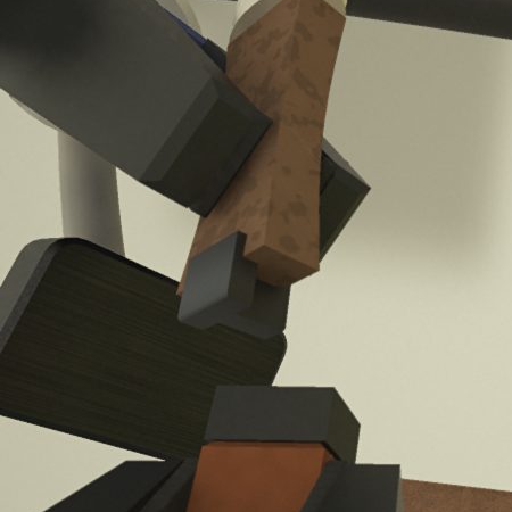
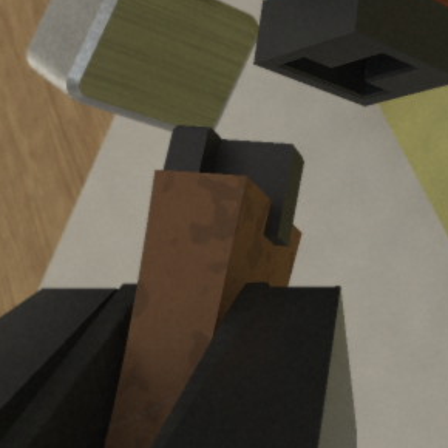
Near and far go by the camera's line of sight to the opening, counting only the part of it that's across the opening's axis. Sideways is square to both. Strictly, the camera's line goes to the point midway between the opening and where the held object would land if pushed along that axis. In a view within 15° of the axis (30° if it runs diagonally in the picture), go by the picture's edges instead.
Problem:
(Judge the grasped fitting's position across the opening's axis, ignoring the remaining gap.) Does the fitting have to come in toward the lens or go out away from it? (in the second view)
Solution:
in

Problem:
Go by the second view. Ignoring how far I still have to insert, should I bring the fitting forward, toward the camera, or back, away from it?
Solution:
I should bring it forward.

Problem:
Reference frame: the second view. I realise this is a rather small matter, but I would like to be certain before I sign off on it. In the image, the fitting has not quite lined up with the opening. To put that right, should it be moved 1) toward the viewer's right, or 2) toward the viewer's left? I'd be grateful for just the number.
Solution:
1

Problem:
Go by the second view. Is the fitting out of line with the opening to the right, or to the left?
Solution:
left

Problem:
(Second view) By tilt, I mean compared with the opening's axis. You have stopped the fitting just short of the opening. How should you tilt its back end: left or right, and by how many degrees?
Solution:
Right, 3°

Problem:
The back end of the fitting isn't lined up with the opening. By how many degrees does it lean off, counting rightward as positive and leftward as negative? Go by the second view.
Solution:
-3°

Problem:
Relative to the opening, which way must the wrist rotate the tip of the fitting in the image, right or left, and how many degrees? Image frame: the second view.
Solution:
Left, 3 degrees

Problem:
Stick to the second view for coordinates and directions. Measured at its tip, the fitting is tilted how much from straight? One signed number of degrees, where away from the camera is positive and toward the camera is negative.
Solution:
+2°

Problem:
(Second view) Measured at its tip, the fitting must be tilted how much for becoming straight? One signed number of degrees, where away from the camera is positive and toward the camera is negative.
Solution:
-2°

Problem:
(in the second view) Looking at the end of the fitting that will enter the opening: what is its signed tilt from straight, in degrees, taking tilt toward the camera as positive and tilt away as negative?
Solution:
-2°
